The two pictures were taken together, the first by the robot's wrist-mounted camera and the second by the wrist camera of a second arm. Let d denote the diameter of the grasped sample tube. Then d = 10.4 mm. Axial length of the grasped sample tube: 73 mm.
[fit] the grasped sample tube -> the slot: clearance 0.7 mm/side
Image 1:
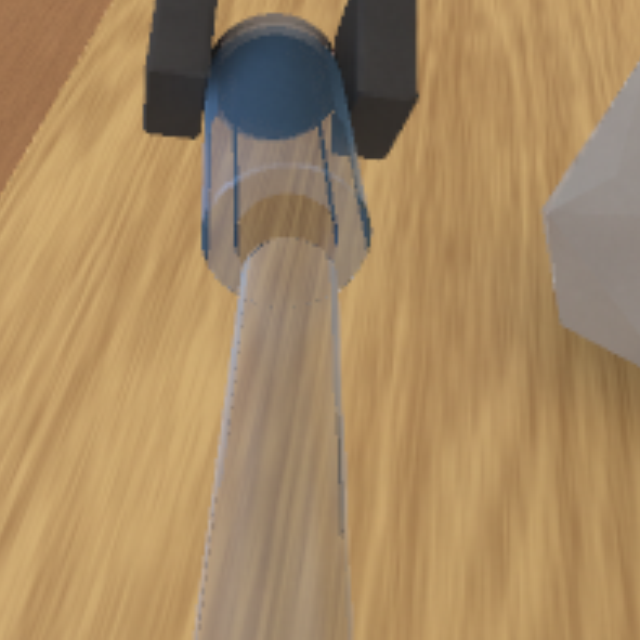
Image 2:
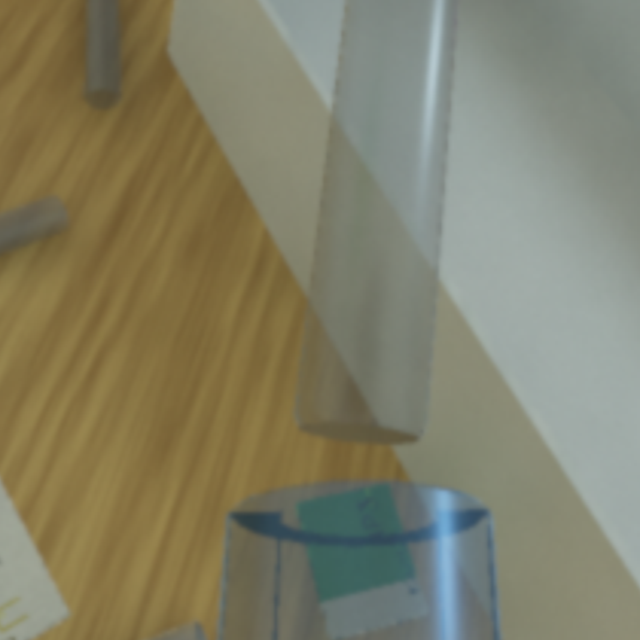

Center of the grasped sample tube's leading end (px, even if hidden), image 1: (289, 278)
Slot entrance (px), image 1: (286, 238)
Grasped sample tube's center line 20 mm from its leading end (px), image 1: (284, 391)
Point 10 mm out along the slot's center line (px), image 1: (291, 299)
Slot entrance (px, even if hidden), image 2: (359, 516)
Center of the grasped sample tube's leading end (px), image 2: (359, 434)
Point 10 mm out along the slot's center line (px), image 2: (360, 385)
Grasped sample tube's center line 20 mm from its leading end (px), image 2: (383, 193)
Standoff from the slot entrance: 0.006 m
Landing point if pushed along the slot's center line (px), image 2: (359, 517)
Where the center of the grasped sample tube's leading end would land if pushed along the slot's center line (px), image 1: (286, 241)
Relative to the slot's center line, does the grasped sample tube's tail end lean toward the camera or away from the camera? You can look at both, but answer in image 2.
Toward
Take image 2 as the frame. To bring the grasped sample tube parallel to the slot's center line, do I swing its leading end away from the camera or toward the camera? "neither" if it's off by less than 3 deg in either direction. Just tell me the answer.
Toward
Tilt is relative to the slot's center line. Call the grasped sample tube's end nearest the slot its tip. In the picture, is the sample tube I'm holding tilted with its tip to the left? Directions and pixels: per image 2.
Yes
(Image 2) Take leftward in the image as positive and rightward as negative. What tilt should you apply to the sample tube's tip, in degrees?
-6°
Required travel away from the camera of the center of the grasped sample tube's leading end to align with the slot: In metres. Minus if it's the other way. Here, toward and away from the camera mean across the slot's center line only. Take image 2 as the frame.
0.000
